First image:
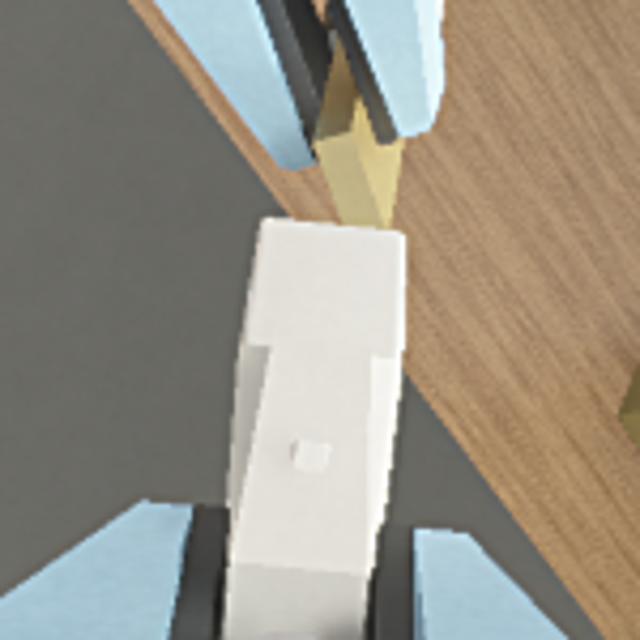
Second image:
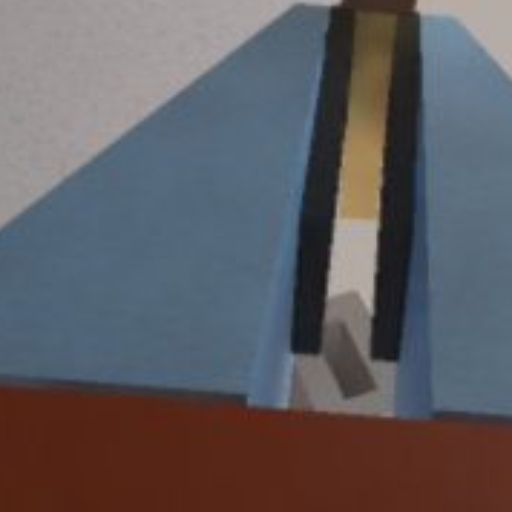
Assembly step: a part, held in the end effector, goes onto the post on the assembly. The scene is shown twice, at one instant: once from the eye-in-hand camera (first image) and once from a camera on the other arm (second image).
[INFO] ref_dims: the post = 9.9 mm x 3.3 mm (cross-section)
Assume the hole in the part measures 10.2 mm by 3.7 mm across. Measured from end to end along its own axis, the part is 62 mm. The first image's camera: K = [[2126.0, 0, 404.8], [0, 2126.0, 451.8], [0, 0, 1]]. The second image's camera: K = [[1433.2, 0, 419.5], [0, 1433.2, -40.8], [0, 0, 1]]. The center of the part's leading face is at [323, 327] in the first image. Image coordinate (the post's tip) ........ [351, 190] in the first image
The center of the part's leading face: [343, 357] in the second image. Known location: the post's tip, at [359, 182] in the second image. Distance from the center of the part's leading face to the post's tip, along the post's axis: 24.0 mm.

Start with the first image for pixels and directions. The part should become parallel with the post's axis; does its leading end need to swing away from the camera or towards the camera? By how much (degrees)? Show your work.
If it were straight, the part would be seen about 29° from end-on
It's seen about 29° from end-on
Its rear end leans 29 - 29 = 0°
Answer: 0 degrees
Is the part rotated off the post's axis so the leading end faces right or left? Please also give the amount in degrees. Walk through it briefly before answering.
Leading end at [323, 327]
30 mm back along its center line: [300, 559]
If it were straight, that would be at [277, 559]
The difference has a component of 22.3 px right
At about 16.22 px/mm, that's 22.3 / 16.22 = 1.4 mm
Its rear end leans asin(1.4 / 30) = 3° that way, so its leading end points left
Answer: left, 3 degrees
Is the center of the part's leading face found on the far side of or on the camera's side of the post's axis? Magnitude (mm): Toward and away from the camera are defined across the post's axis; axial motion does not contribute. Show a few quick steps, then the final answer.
The first image: leading end at [323, 327], post at [351, 190]
The second image: leading end at [343, 357], post at [359, 182]
Let g be the gap along the axis, d the offset away from the first image's camera, and s the offset to the right in the first image
s ≈ 0.0 mm
In the first image it looks 10.2 mm out along the axis: 0.43 g + 0.9 d = 10.2
In the second image it looks 17.9 mm out along the axis: 0.75 g - 0.57 d - 0.34 s = 17.9
Solving: g = 23.8 mm, d = -0.1 mm
Answer: camera's side, 0.1 mm
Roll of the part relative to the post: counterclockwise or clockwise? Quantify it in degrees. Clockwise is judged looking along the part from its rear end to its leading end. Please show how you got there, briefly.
Across its leading end, its midline runs from [252, 319] to [394, 334]
Matched to the post, that would run from [256, 346] to [391, 308]
So it's rolled about 24° clockwise
Answer: clockwise, 24 degrees
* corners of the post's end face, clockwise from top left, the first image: [312, 142], [350, 132], [388, 236], [351, 246]
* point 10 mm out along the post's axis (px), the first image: [340, 243]
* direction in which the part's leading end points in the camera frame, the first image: [0.02, -0.53, 0.85]
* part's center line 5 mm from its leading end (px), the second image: [342, 389]
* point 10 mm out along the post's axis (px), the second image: [352, 259]
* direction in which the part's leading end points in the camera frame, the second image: [0.05, -0.83, -0.55]
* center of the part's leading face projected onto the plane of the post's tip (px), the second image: [359, 182]
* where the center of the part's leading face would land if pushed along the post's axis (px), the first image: [350, 189]
